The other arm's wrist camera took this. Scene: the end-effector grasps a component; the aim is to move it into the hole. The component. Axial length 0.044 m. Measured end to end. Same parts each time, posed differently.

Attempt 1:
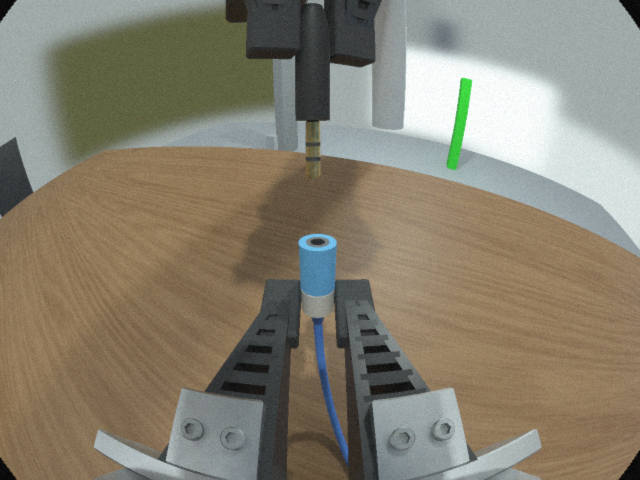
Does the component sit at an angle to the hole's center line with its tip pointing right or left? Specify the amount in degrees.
0.3° right
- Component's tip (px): (313, 177)

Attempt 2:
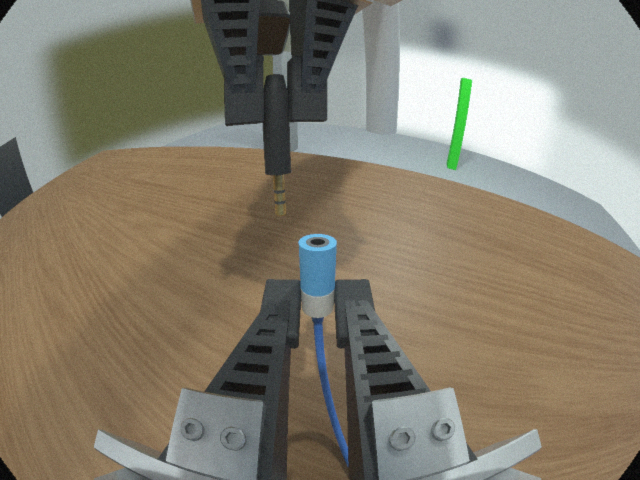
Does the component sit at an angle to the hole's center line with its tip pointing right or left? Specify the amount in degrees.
0.7° right
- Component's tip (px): (281, 215)

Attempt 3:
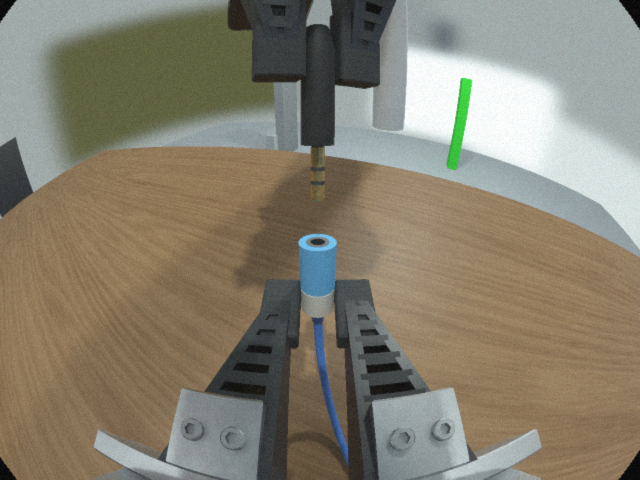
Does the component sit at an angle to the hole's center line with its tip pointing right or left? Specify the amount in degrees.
0.0°
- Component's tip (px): (317, 200)

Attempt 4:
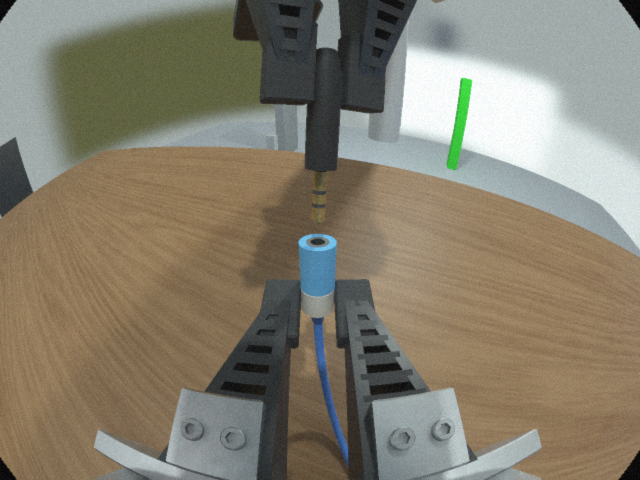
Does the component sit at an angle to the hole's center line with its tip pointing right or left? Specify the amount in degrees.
2.6° left
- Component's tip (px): (318, 221)

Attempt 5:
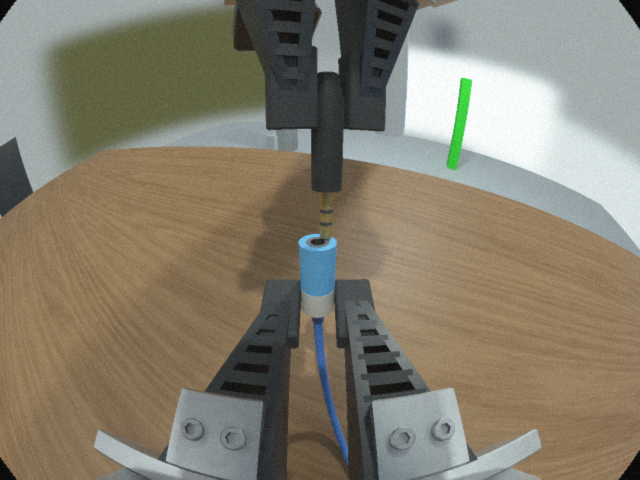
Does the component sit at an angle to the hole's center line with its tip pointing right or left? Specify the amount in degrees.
0.1° left
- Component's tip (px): (325, 238)

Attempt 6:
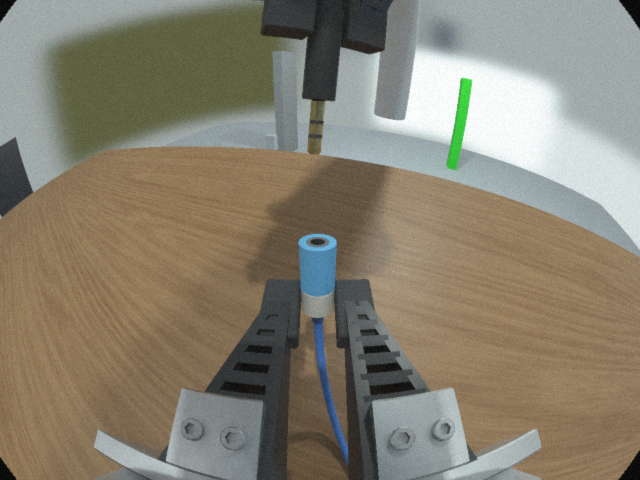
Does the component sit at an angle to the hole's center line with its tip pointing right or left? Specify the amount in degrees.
4.8° left
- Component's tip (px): (313, 153)

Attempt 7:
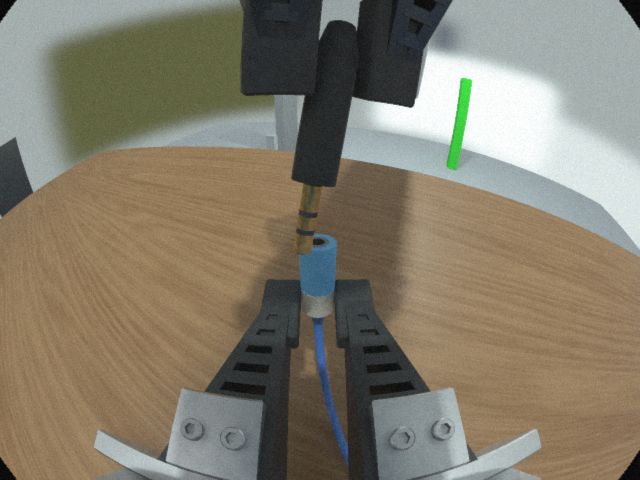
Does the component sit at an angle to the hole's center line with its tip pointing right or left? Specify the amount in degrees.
9.7° left
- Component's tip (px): (302, 252)
